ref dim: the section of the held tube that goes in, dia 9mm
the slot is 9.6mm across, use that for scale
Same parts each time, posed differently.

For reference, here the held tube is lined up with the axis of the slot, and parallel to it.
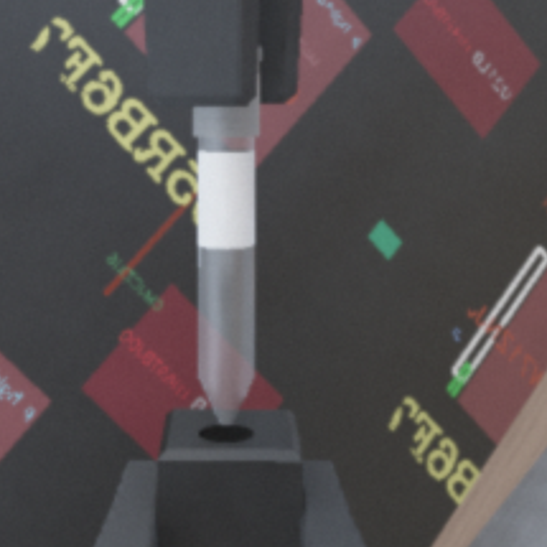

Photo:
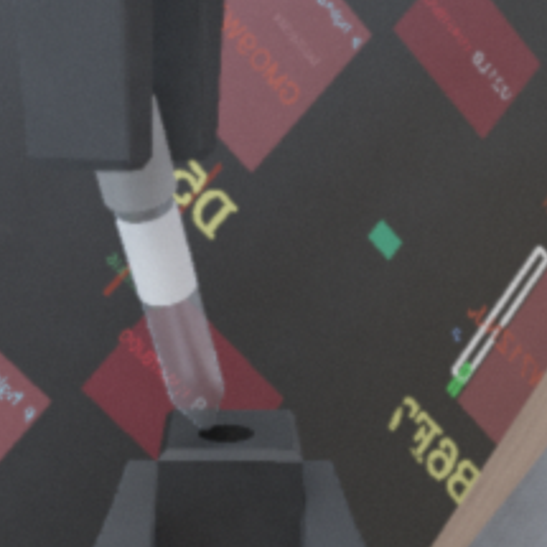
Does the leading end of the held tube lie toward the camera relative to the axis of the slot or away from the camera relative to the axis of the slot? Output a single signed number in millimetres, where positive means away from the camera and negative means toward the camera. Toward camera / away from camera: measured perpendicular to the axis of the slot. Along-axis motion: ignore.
1.9
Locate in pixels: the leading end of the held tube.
(206, 425)
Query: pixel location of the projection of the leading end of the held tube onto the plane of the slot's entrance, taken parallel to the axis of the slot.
(206, 429)
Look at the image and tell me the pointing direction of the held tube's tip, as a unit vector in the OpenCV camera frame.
[0.19, 0.79, 0.59]
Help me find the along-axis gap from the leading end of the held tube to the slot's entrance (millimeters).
0.7

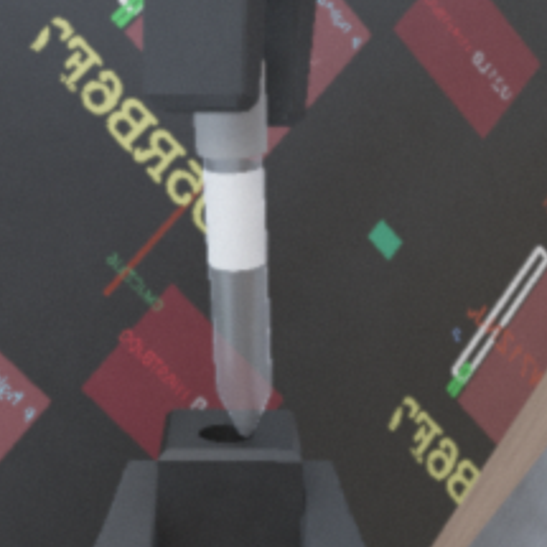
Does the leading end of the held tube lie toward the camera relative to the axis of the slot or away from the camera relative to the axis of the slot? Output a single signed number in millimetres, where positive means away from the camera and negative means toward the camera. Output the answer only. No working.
-1.9
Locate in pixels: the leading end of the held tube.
(246, 432)
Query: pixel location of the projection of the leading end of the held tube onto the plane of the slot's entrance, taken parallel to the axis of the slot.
(246, 437)
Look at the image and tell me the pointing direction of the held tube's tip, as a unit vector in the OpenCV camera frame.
[0.06, 0.94, 0.34]
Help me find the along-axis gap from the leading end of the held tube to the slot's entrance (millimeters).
0.8

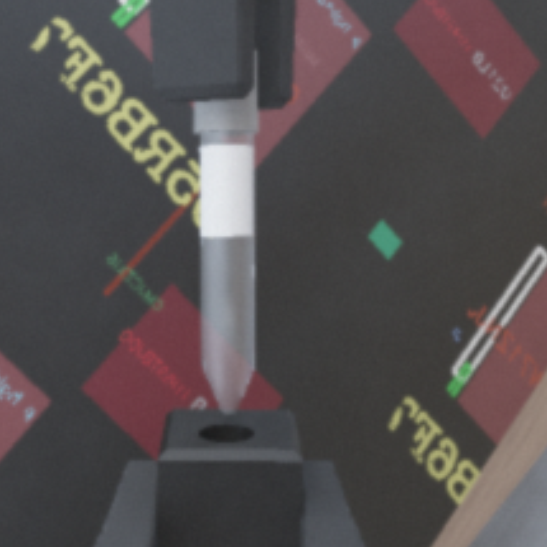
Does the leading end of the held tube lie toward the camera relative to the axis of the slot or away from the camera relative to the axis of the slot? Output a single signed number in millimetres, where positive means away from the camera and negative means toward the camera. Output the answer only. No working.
4.4
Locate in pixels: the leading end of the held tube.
(229, 412)
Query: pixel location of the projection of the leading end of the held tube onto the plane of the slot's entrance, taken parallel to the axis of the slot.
(229, 425)
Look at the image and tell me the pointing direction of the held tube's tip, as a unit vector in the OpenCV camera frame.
[0.01, 1.00, 0.03]
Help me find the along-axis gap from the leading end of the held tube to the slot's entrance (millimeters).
2.2

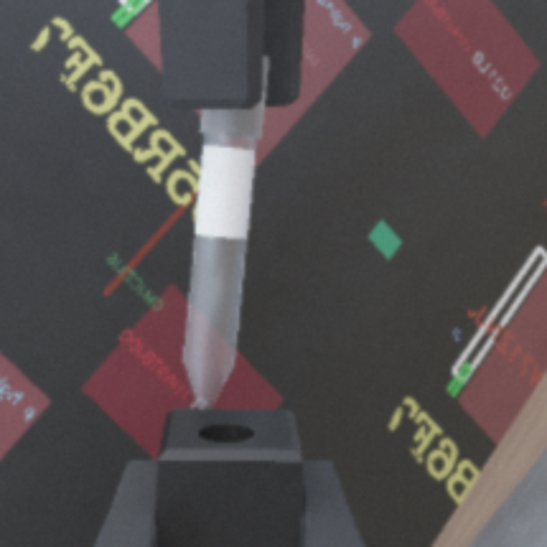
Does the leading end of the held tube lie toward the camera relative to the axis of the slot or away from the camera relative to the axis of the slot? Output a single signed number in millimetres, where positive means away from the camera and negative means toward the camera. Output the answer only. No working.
9.9
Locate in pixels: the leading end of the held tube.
(204, 406)
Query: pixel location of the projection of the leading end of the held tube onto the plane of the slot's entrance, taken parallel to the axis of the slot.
(204, 415)
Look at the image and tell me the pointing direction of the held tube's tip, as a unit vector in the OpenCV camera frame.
[-0.10, 0.99, 0.06]
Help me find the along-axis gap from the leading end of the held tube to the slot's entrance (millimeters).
1.6
